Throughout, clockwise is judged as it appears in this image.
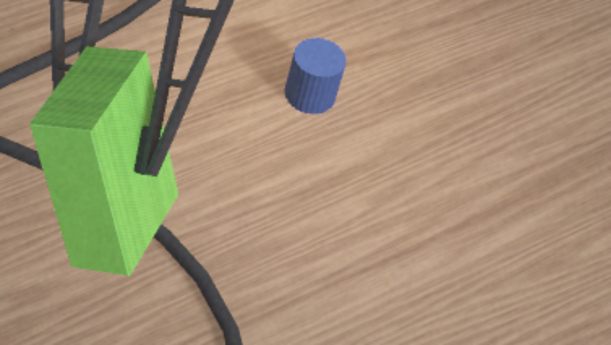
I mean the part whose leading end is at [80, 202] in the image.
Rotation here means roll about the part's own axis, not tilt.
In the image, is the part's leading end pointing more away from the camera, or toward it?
Toward
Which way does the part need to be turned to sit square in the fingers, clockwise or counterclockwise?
Clockwise
